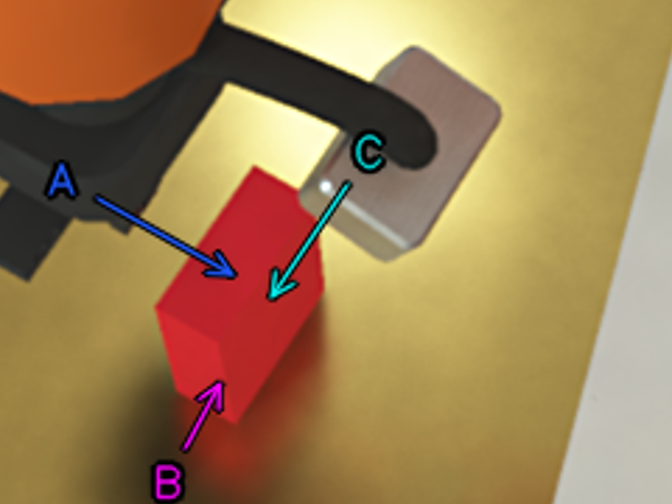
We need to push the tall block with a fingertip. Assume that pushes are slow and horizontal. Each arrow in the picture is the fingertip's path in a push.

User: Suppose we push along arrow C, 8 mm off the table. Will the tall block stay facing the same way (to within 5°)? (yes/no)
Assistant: yes
